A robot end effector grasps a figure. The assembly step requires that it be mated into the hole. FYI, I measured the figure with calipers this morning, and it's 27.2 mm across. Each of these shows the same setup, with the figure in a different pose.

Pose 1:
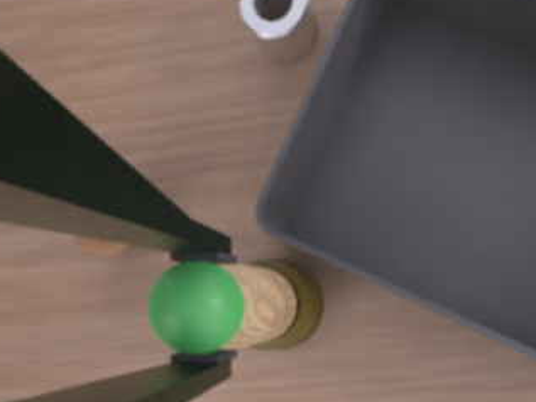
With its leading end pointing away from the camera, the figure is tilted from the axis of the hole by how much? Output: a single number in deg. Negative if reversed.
0
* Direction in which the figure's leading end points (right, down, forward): [0.15, 0.00, 0.99]

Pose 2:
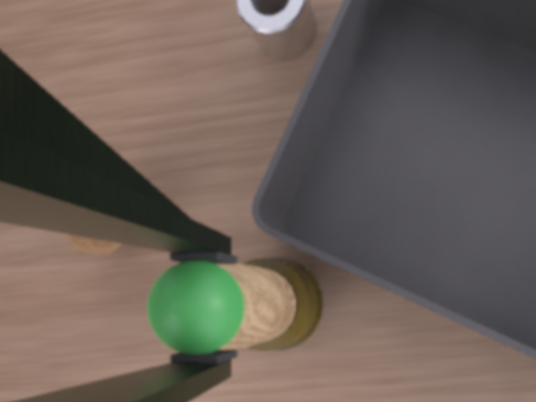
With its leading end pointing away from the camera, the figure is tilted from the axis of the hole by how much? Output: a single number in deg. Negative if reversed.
0
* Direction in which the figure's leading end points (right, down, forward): [0.15, 0.00, 0.99]

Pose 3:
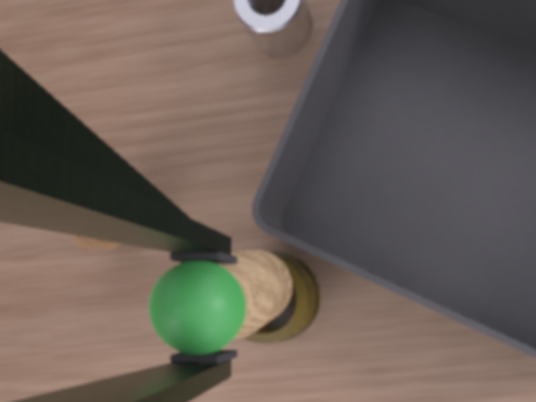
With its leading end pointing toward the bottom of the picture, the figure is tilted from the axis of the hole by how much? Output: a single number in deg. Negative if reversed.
-4
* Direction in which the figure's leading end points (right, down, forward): [0.12, -0.12, 0.99]

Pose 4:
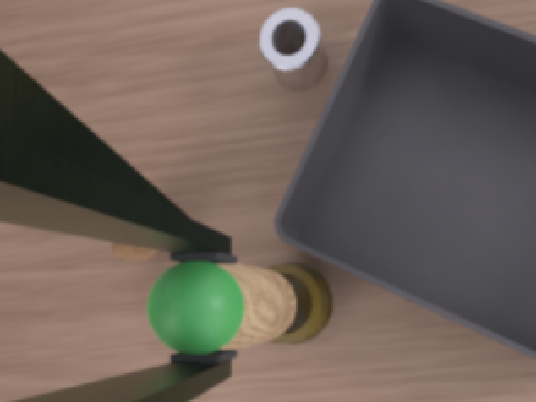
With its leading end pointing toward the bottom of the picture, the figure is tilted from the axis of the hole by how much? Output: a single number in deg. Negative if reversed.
0
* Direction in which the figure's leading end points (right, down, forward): [0.15, 0.00, 0.99]

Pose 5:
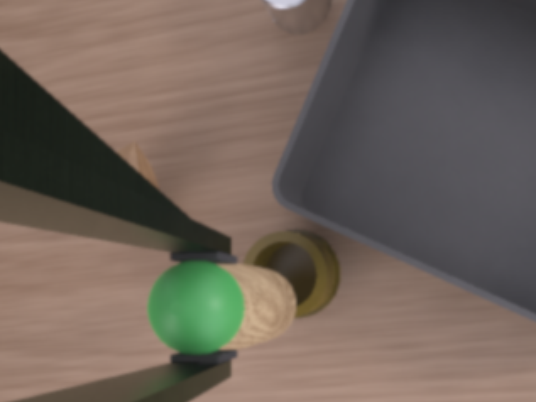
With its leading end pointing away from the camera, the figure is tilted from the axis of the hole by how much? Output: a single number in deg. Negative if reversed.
3
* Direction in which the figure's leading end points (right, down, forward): [0.15, 0.00, 0.99]

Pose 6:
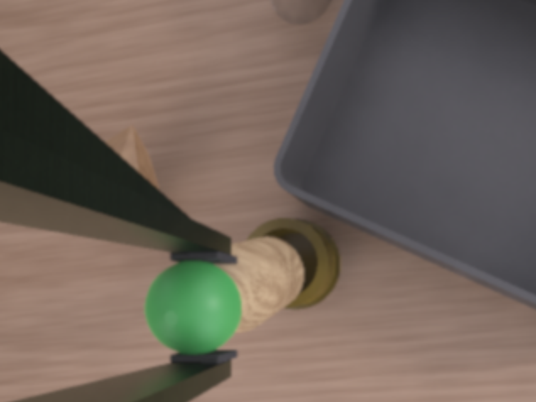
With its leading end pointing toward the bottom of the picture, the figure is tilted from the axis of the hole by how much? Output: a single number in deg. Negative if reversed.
-9
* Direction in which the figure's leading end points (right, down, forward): [0.21, -0.19, 0.96]

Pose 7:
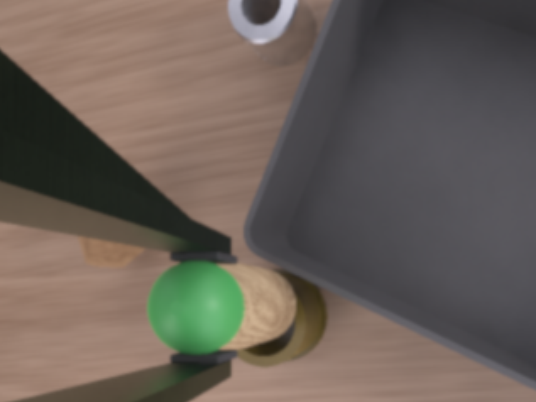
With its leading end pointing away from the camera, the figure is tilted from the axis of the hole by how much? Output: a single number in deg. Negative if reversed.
8
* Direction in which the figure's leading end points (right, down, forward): [0.15, 0.00, 0.99]

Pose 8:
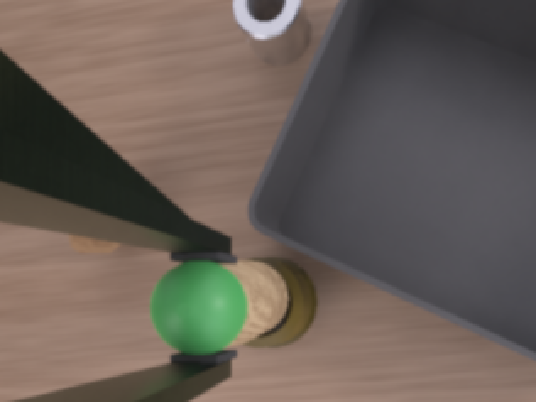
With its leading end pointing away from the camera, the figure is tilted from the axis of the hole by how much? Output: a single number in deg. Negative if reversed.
4
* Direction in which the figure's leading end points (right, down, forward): [0.08, -0.04, 1.00]
